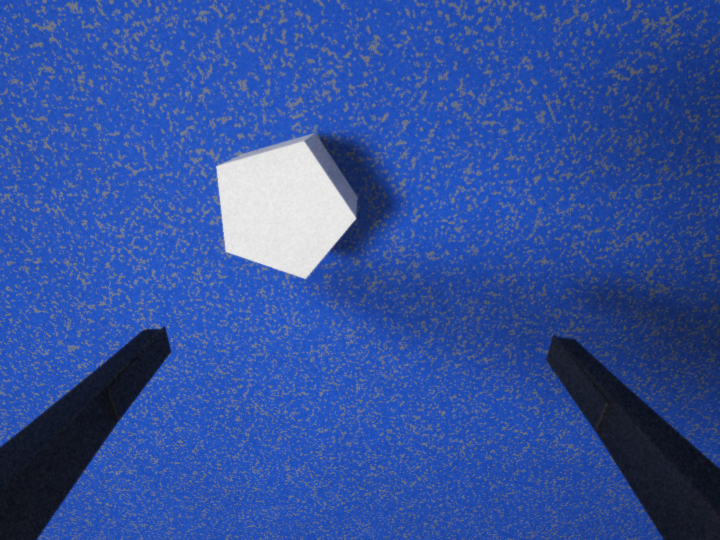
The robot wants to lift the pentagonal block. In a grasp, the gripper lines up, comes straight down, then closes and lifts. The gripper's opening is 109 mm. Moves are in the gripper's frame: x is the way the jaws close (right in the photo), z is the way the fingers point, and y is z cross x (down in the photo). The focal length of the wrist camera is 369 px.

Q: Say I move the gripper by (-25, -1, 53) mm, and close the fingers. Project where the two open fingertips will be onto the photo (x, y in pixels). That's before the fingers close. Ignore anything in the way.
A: (168, 260) and (430, 266)

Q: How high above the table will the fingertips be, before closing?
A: 9 mm

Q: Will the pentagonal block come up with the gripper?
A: No.
